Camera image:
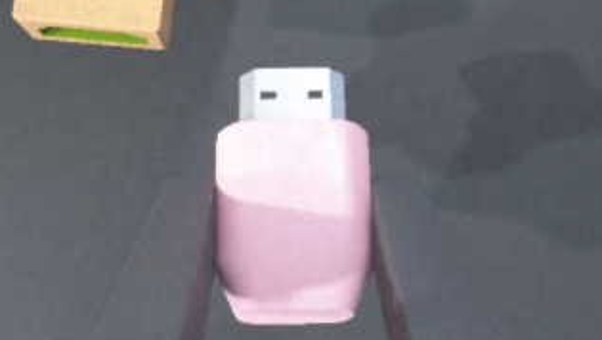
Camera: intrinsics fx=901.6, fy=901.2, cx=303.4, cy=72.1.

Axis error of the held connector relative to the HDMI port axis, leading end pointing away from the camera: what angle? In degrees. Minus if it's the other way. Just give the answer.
17.3
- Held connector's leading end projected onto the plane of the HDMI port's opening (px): (293, 57)
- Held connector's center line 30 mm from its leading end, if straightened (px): (271, 301)
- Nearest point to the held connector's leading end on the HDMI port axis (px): (89, 53)
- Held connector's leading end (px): (291, 75)
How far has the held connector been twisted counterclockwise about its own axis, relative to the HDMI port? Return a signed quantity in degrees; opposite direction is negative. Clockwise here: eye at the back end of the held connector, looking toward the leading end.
1.7
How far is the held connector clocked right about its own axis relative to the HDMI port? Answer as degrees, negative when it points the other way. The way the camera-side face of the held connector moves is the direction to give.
-1.7
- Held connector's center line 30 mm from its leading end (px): (294, 291)
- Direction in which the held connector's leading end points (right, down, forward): [-0.02, -0.86, 0.51]
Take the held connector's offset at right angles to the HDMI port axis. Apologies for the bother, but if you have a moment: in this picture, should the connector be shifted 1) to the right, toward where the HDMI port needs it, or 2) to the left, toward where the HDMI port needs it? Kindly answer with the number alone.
2
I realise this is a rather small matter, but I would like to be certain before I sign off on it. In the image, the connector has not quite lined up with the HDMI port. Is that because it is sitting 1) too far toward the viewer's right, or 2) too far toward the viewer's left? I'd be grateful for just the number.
1
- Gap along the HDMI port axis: 2.6 mm
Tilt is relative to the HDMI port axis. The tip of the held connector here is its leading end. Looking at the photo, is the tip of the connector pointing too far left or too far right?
It's pointing too far left.
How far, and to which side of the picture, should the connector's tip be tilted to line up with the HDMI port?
3.2° to the right
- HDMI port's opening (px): (92, 35)
